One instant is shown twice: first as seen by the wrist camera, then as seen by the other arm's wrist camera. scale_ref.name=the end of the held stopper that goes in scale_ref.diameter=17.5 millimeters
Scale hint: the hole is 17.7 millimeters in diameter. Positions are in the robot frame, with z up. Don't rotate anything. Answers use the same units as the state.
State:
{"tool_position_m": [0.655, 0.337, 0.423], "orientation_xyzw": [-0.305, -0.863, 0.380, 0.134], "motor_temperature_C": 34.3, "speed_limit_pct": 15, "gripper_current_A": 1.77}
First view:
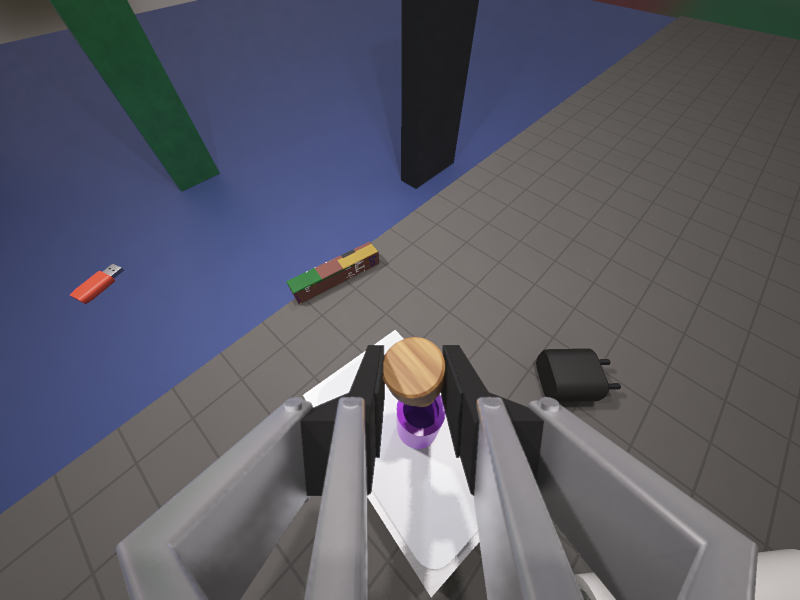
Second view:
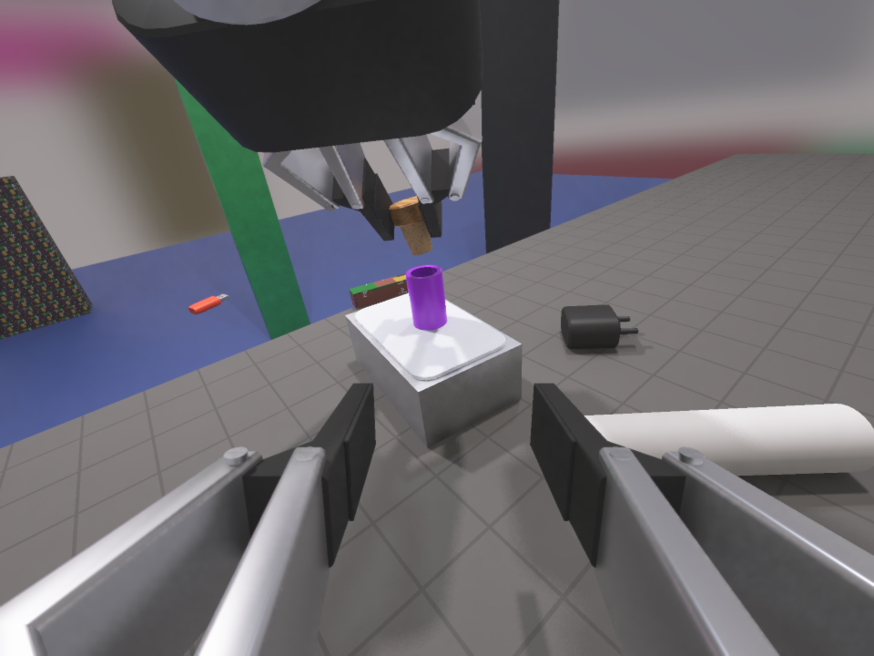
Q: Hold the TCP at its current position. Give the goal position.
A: [0.655, 0.337, 0.423]
